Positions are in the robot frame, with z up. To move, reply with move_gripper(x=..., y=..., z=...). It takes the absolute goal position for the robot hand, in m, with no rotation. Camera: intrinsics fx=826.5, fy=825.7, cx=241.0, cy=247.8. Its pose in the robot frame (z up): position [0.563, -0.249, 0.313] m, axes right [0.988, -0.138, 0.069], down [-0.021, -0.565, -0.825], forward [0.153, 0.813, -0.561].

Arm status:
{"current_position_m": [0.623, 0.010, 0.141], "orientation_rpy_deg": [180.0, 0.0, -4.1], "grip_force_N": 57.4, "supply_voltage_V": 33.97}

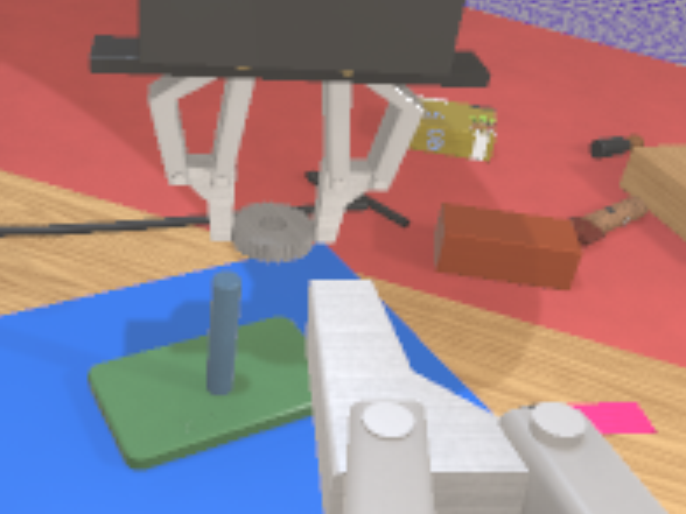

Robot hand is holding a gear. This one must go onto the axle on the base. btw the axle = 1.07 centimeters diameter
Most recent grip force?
57.4 N
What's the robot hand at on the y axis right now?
0.010
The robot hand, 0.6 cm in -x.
move_gripper(x=0.617, y=0.010, z=0.141)
